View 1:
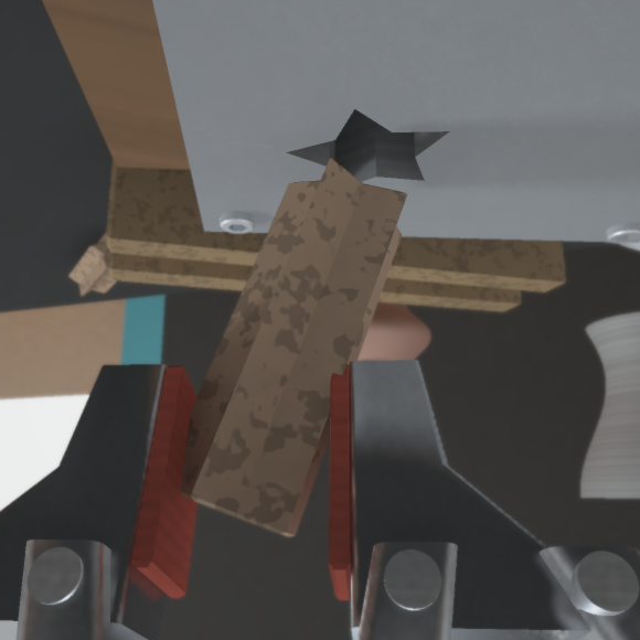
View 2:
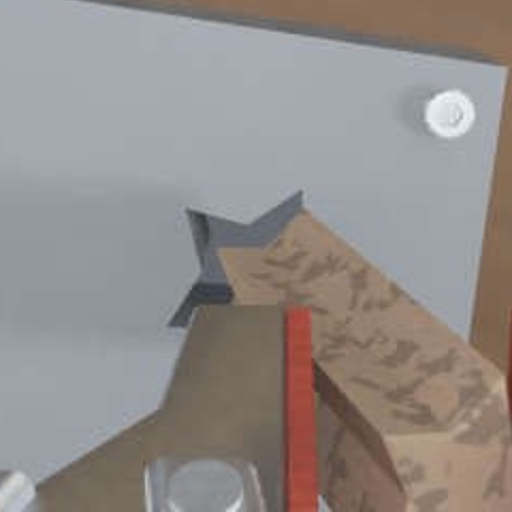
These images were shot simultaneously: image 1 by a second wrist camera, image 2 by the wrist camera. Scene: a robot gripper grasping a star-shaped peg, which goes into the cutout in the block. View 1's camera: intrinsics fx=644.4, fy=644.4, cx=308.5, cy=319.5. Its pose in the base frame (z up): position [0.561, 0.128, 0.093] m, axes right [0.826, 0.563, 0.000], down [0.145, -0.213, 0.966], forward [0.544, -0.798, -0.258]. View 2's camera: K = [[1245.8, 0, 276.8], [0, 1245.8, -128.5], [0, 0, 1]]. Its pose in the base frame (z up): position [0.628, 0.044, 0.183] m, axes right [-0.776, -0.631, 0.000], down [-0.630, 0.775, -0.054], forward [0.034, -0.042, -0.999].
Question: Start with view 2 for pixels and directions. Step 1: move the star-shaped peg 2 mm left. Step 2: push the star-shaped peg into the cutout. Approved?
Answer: No. Swing the star-shaped peg's back end 20° left and 5° toward the top of the picture, pivoting on its leading end. Roll it 9° clockwise, as seen from its back end. Then make that move, and slide it straight in.
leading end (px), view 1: (352, 198)
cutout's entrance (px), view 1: (369, 155)
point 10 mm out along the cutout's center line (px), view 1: (371, 230)
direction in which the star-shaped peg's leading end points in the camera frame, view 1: [0.34, -0.89, 0.30]
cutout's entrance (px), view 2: (256, 280)
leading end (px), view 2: (277, 288)
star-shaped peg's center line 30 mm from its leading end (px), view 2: (410, 428)
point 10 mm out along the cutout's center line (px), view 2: (254, 309)
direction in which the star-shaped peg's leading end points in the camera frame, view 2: [-0.34, -0.04, 0.94]
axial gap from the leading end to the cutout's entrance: 5 mm
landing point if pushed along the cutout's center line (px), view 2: (277, 273)
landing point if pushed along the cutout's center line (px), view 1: (352, 159)
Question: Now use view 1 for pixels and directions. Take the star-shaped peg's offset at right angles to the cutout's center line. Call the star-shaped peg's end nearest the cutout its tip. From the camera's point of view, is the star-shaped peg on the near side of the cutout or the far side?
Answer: The far side.
